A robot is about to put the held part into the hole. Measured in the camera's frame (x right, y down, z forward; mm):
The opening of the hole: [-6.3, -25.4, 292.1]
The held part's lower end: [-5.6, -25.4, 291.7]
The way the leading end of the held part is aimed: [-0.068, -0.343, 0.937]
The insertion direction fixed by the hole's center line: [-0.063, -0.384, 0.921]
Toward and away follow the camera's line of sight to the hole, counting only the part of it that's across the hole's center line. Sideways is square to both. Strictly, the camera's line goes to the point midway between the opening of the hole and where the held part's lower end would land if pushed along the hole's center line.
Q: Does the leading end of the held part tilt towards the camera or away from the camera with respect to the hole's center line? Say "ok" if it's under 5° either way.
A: ok
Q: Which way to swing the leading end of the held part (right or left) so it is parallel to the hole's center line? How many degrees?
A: right, 0.7°
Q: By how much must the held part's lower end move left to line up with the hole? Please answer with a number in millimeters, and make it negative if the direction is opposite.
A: 0.6
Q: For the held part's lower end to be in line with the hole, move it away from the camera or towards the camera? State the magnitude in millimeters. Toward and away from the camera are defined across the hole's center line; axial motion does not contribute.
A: away, 0.1 mm
